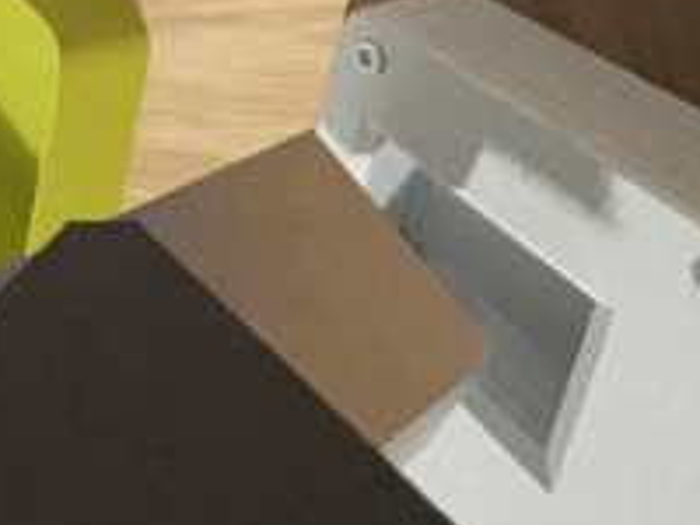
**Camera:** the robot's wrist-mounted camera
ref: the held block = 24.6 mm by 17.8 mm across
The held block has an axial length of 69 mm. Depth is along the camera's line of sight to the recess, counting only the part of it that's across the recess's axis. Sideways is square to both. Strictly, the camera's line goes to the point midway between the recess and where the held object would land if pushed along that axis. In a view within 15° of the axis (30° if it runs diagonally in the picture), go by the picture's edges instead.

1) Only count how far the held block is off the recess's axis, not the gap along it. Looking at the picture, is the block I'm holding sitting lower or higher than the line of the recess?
higher
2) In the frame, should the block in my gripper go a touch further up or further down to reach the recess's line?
down
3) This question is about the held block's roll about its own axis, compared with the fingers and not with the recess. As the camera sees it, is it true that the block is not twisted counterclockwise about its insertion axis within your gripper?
Yes
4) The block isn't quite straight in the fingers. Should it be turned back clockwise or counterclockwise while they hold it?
It should be turned back counterclockwise, 25.3 degrees.
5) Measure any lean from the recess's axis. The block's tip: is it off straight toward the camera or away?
Toward, by 6.3°.
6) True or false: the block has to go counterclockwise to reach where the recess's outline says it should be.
True.
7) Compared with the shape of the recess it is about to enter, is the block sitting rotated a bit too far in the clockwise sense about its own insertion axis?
Yes
